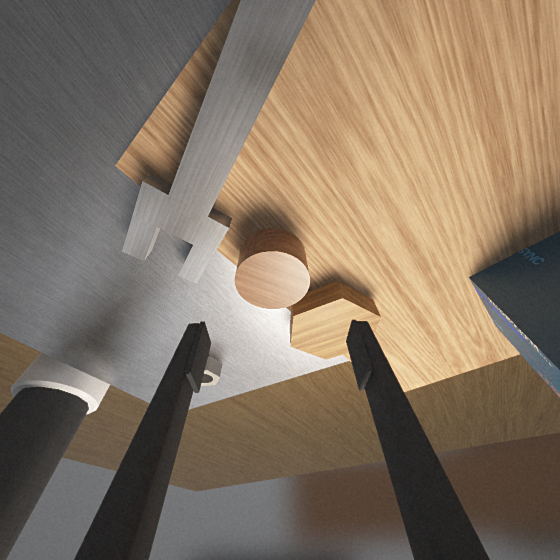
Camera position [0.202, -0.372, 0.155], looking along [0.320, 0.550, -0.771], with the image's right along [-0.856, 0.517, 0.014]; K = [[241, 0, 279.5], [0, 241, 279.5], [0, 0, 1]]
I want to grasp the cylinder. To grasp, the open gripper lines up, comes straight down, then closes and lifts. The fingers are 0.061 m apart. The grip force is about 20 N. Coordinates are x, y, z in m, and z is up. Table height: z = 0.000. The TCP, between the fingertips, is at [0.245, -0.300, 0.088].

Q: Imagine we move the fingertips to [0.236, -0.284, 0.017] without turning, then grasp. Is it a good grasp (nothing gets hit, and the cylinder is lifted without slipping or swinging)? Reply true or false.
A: false
